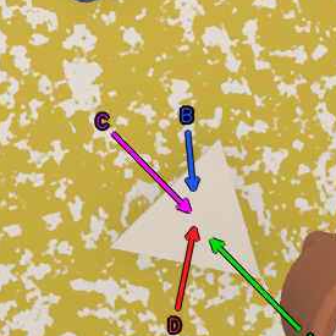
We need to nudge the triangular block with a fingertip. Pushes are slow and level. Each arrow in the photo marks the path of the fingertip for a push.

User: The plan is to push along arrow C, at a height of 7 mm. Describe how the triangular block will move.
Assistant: It slides along with almost no turn.
